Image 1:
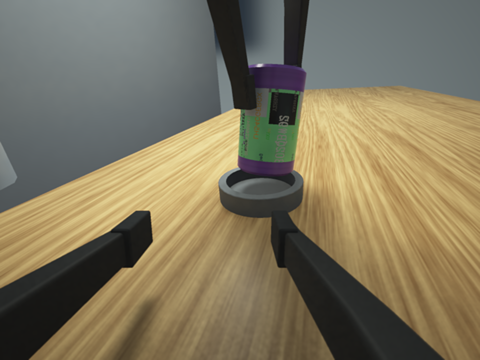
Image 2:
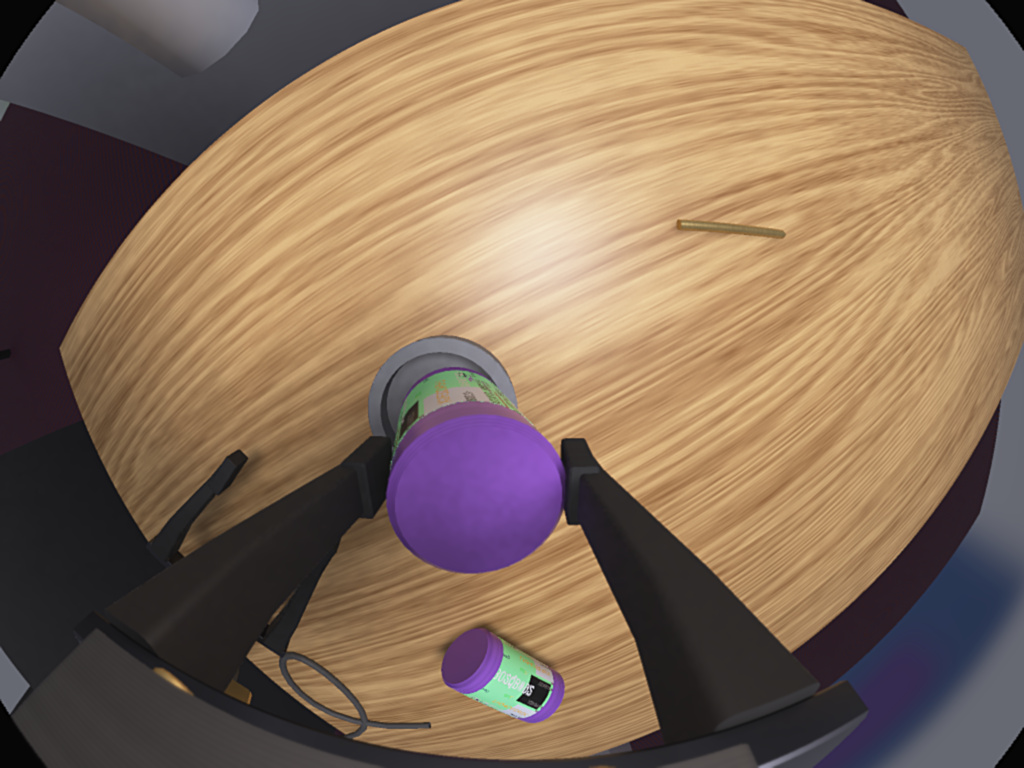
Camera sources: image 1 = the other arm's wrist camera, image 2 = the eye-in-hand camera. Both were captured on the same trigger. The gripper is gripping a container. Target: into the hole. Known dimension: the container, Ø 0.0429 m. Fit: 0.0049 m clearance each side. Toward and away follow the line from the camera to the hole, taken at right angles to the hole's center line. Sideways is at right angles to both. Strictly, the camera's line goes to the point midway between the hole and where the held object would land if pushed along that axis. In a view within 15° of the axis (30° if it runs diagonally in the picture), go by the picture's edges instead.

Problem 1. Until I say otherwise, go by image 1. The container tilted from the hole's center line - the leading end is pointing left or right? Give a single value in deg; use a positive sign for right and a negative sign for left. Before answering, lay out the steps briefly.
Leading end at (264,169)
50 mm back along its center line: (271,100)
If it were straight, that would be at (263,100)
The difference has a component of 8.2 px right
At about 1.45 px/mm, that's 8.2 / 1.45 = 5.7 mm
Its rear end leans asin(5.7 / 50) = 7° that way, so its leading end points left
Answer: -7
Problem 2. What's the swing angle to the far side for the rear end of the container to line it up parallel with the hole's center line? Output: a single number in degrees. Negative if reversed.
-7
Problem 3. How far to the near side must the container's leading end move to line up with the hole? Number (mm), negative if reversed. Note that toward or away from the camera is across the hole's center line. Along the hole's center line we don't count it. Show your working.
Image 1: leading end at (264,169), hole at (260,178)
Image 2: leading end at (453,419), hole at (441,415)
Let g be the gap along the axis, d the offset away from image 1's camera, and s the offset to the right in image 1
s ≈ 3.7 mm
In image 1 it looks 7.4 mm out along the axis: 0.91 g + 0.41 d = 7.4
In image 2 it looks -0.5 mm out along the axis: 0.3 g - 0.87 d + 0.4 s = -0.5
Solving: g = 6.2 mm, d = 4.4 mm
Answer: 4.4
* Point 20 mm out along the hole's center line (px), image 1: (259,153)
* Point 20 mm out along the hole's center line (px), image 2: (434,430)
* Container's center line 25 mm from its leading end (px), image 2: (459,440)
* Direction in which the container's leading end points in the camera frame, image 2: [-0.25, -0.21, 0.94]
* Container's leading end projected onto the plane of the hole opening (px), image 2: (454,415)
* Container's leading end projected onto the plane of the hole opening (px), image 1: (264,176)
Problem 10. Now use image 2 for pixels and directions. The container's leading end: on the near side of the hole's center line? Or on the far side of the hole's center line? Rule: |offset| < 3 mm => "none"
none
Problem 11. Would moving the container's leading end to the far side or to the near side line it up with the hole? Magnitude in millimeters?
2.2 mm to the far side
